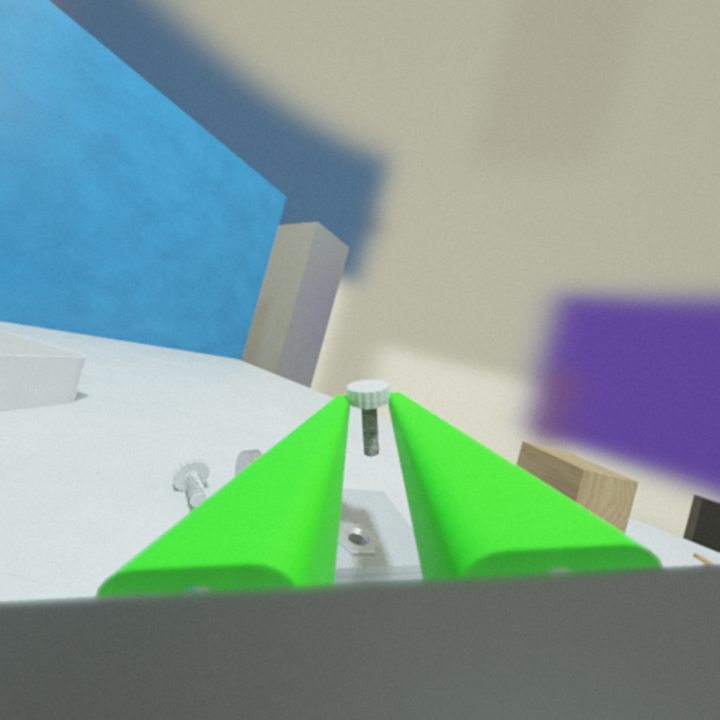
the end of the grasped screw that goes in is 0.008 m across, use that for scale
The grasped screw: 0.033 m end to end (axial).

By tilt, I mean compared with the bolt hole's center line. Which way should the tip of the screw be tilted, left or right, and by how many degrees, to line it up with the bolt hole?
Left, 16.4 degrees

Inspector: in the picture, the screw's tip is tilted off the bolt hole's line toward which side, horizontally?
Right

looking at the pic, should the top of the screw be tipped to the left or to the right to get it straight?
right

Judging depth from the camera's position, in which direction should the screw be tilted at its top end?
Away from the camera's position

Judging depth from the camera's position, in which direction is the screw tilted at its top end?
Toward the camera's position

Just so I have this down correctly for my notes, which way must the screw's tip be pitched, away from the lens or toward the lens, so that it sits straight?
Toward

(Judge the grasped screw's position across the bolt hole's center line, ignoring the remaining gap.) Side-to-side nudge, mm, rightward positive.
3.9 mm

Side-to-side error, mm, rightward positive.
-3.9 mm
